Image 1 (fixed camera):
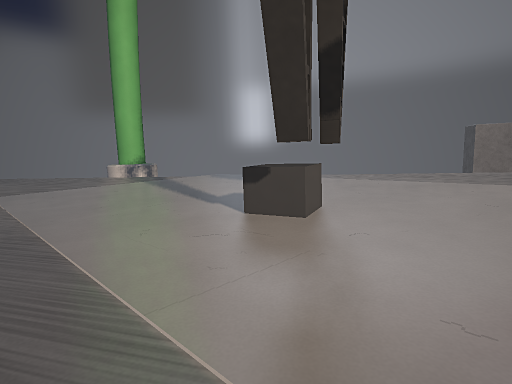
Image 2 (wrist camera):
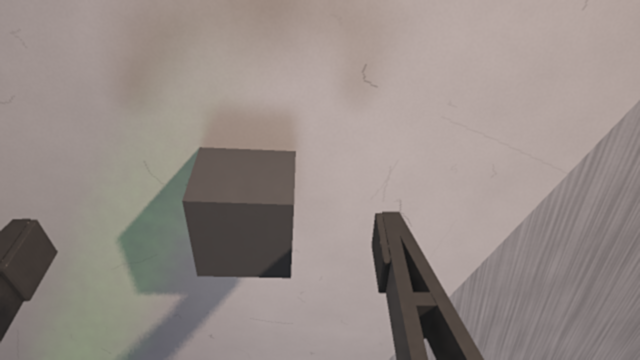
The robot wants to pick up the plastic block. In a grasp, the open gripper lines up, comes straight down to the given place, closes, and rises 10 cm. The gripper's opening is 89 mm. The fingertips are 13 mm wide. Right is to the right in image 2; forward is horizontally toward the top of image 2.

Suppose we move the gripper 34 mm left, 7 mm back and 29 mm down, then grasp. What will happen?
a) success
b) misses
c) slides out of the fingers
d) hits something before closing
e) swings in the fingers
d

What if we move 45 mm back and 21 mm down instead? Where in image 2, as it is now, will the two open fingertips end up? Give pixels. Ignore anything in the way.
[123, 272] and [356, 267]

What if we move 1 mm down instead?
[51, 232] and [372, 225]

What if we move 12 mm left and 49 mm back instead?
[73, 329] and [327, 323]
